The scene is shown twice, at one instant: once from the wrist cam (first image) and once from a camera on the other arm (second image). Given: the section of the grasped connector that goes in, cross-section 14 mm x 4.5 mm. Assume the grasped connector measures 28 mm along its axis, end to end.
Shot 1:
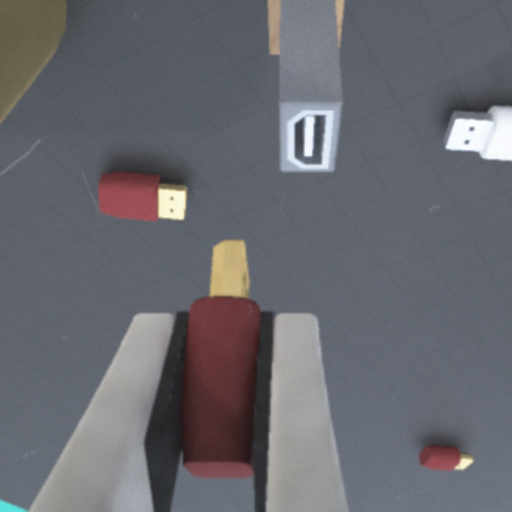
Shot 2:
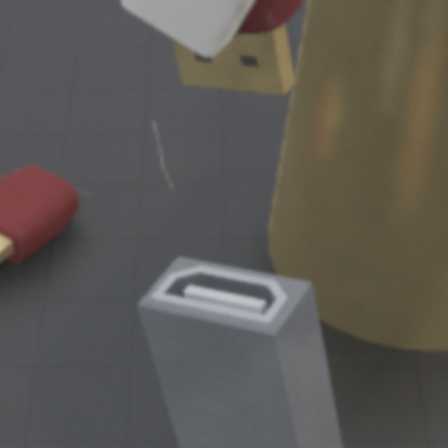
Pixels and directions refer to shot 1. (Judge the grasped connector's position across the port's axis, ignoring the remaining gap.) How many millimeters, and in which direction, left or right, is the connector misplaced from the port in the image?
12.2 mm, left

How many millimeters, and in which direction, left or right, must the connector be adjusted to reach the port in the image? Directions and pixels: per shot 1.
12.2 mm, right

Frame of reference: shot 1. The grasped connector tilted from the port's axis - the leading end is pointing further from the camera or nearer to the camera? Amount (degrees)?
0 degrees
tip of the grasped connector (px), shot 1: [232, 260]
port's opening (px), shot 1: [309, 141]
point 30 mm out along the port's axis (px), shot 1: [313, 306]
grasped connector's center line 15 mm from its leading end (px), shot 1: [226, 360]
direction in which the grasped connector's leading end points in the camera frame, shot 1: [0.00, -0.82, 0.57]
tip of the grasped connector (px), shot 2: [241, 81]
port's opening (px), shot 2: [223, 291]
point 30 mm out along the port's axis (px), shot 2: [172, 81]
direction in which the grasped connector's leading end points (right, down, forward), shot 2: [0.19, 0.78, 0.60]
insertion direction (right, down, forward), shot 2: [0.19, 0.78, 0.60]
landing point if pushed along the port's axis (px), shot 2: [272, 235]
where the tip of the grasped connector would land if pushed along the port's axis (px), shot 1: [239, 138]
